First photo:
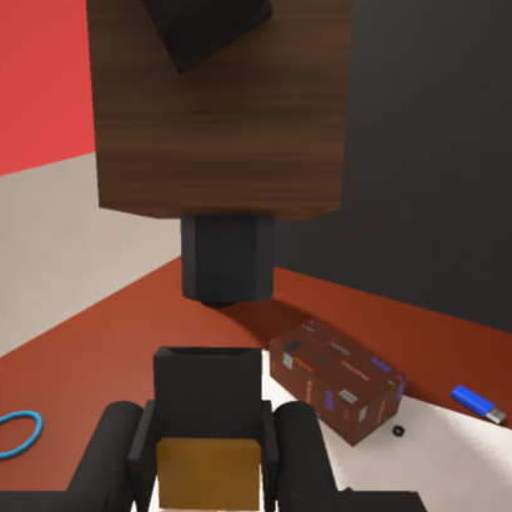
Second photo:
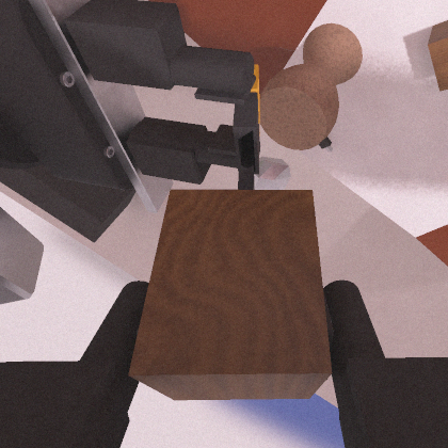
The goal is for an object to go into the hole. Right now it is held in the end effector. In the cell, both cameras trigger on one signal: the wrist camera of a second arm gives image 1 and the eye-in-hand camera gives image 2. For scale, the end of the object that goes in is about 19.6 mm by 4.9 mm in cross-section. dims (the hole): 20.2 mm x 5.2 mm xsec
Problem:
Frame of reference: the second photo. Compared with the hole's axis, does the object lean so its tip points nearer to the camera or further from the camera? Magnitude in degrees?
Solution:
0.0°
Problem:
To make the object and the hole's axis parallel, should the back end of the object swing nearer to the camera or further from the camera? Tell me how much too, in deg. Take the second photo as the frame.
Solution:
0.0°
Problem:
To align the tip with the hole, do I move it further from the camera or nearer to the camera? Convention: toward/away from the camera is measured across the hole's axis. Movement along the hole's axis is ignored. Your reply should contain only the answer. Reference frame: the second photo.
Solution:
Nearer
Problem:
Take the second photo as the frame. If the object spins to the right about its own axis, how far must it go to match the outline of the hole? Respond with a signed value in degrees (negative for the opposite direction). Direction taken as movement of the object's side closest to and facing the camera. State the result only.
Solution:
-1.1
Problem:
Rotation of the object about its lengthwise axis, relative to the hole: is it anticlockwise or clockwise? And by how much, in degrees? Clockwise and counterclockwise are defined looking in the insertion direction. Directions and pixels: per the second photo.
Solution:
1.1° clockwise
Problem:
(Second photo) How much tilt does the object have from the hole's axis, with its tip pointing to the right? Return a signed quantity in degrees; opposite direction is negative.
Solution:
0.0
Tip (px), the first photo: (226, 300)
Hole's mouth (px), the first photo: (209, 351)
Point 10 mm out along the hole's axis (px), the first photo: (209, 305)
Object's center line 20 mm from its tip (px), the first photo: (226, 200)
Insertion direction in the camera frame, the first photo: [-0.01, 0.98, 0.21]
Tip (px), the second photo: (247, 184)
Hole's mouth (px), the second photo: (246, 152)
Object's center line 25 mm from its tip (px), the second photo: (244, 251)
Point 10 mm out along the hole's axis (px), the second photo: (245, 174)
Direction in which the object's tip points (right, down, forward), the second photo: [-0.01, -0.80, 0.60]
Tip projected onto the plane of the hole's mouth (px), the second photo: (248, 160)
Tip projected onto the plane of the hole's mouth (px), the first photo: (226, 351)
